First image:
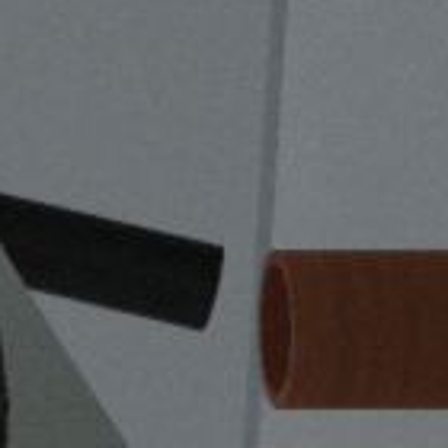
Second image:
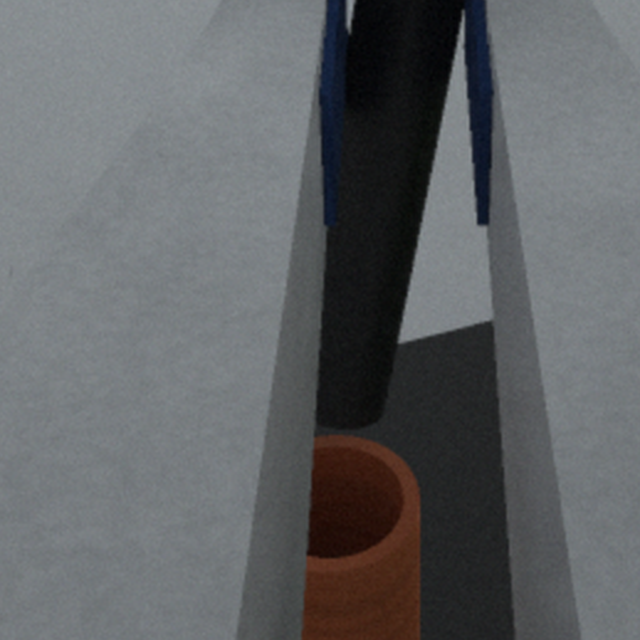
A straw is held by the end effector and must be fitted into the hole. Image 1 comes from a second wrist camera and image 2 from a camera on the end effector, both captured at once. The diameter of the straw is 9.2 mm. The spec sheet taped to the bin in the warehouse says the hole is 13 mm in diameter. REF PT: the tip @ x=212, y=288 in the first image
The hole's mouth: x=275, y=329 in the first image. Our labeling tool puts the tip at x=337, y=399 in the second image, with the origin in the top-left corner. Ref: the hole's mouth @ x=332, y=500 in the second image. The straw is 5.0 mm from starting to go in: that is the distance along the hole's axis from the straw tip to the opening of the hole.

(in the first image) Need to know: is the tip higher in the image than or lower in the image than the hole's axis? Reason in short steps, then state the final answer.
Tip at x=212, y=288, hole at x=275, y=329
Gap along the axis ≈ 5.0 mm
Pushed straight in, it lands at x=260, y=288
Its miss has a component of 40.0 px toward the top of the picture
Scale that way ≈ 9.85 px/mm
Offset = 40.0 / 9.85 = 4.1 mm
Final answer: higher
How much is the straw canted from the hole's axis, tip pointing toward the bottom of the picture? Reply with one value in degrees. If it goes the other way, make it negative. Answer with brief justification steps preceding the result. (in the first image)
Tip at x=212, y=288
20 mm back along its center line: x=23, y=243
If it were straight, that would be at x=19, y=288
The difference has a component of 45.4 px toward the top of the picture
At about 9.63 px/mm, that's 45.4 / 9.63 = 4.7 mm
Its rear end leans asin(4.7 / 20) = 14° that way, so its tip points toward the bottom of the picture
Final answer: 14
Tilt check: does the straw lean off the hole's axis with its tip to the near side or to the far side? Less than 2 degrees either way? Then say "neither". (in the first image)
near side
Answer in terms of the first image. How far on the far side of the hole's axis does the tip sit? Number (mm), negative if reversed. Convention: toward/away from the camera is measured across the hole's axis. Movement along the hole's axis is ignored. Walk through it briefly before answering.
The first image: tip at x=212, y=288, hole at x=275, y=329
The second image: tip at x=337, y=399, hole at x=332, y=500
Let g be the gap along the axis, d the offset away from the first image's camera, and s the offset downward in the first image
s ≈ -4.1 mm
In the first image it looks 6.3 mm out along the axis: 0.97 g + 0.23 d = 6.3
In the second image it looks 8.9 mm out along the axis: 0.67 g + 0.67 d - 0.33 s = 8.9
Solving: g = 5.0 mm, d = 6.3 mm
Final answer: 6.3
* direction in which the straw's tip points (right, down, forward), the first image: [0.97, 0.24, -0.07]
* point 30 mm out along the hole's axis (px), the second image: x=320, y=236
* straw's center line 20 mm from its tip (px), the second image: x=371, y=210
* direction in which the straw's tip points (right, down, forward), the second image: [-0.17, 0.92, 0.34]
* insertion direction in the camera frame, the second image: [0.00, 0.86, 0.50]
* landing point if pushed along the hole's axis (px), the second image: x=338, y=438
